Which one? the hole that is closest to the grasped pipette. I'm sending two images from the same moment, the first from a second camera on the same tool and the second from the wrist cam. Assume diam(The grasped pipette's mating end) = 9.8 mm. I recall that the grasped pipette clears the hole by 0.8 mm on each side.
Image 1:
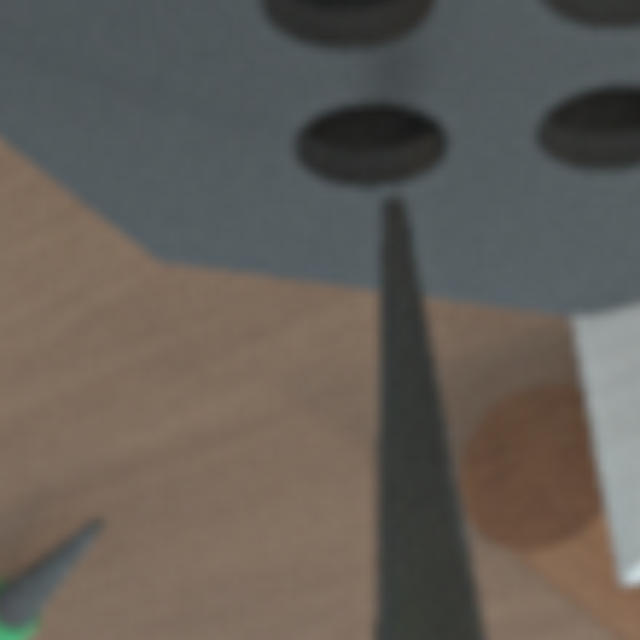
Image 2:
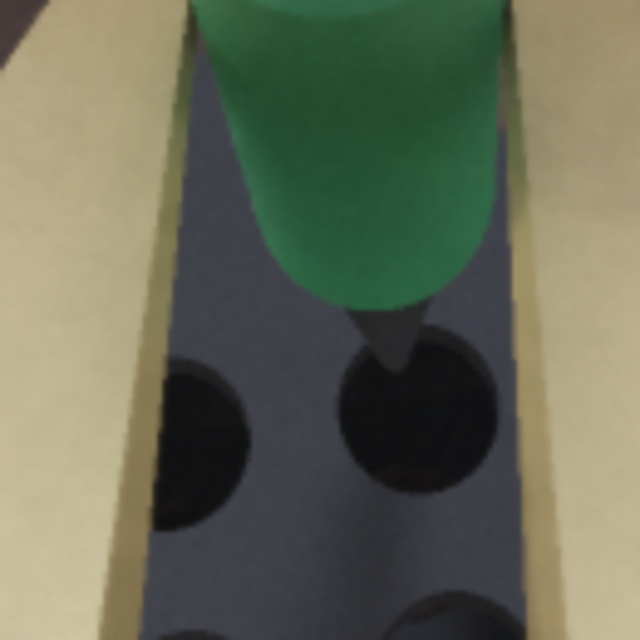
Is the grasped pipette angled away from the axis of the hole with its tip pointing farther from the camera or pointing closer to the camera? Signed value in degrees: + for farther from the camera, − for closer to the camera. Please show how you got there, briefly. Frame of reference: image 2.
If it were straight, the grasped pipette would be seen about 20° from end-on
It's seen about 9° from end-on
Its rear end leans 20 - 9 = 11° closer to the camera, so its tip points farther from the camera
So: 11
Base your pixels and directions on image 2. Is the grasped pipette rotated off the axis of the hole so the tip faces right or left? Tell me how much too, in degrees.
2° right
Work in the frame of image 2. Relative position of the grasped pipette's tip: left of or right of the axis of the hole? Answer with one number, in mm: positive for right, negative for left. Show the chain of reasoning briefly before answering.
Tip at [394, 357], hole at [418, 407]
Gap along the axis ≈ 3.4 mm
Pushed straight in, it lands at [393, 375]
Its miss has a component of 27.5 px left
Scale that way ≈ 14.25 px/mm
Offset = 27.5 / 14.25 = 1.9 mm
So: -1.9
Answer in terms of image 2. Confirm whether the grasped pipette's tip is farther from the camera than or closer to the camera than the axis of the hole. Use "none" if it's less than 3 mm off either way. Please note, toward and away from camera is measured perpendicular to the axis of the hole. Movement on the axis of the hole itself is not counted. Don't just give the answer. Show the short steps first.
Image 2: tip at [394, 357], hole at [418, 407]
Image 1: tip at [393, 204], hole at [370, 146]
Let g be the gap along the axis, d the offset away from image 2's camera, and s the offset to the right in image 2
s ≈ -1.9 mm
In image 2 it looks 3.0 mm out along the axis: 0.33 g + 0.94 d + 0.01 s = 3.0
In image 1 it looks 4.1 mm out along the axis: 0.85 g + 0.52 d - 0.07 s = 4.1
Solving: g = 3.4 mm, d = 2.0 mm
So: none
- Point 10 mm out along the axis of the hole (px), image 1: [371, 271]
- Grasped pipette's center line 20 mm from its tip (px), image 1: [412, 431]
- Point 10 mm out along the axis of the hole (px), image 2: [423, 352]
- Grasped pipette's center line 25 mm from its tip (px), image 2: [386, 286]
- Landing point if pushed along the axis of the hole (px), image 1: [393, 162]
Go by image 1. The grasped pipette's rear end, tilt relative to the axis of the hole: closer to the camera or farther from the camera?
Closer
